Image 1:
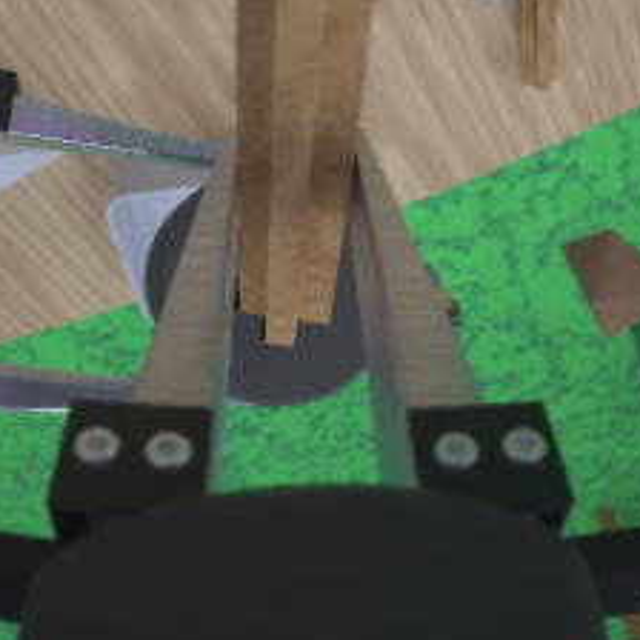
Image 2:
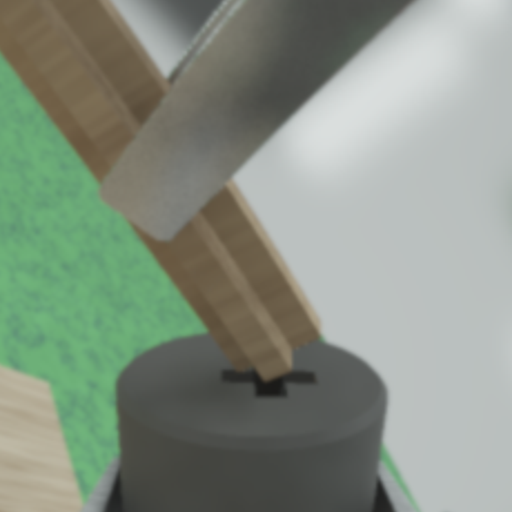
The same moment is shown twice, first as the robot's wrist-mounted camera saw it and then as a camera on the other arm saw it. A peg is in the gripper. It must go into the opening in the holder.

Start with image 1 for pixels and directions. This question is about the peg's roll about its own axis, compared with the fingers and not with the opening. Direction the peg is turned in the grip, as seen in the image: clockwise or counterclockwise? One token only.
clockwise

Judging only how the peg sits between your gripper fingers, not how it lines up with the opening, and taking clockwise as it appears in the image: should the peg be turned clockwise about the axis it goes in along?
No

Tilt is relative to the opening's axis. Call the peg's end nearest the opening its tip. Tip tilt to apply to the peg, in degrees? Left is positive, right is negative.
+8.6°

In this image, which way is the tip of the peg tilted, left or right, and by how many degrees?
Right, 8.6 degrees

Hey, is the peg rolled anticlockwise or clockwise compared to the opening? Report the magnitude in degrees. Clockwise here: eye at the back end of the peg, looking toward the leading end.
8.5 degrees clockwise

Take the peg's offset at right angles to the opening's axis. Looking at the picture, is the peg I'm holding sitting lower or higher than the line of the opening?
lower

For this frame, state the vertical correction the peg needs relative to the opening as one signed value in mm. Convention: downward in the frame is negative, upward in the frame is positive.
+2.4 mm

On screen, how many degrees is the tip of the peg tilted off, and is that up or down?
32.6°, down
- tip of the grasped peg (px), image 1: (286, 307)
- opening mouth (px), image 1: (278, 297)
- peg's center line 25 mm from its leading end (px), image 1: (290, 251)
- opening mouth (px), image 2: (268, 376)
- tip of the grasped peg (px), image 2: (280, 347)
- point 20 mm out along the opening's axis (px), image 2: (272, 294)
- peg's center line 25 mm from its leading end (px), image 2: (224, 264)
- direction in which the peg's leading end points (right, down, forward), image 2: [0.53, 0.69, 0.49]
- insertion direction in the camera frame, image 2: [0.00, 0.91, 0.41]
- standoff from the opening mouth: 7.0 mm
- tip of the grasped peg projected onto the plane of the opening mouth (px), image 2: (278, 375)
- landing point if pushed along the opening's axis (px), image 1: (279, 306)

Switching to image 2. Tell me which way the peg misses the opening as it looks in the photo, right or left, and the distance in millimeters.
Right, 2.3 millimeters

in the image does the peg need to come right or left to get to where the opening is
left
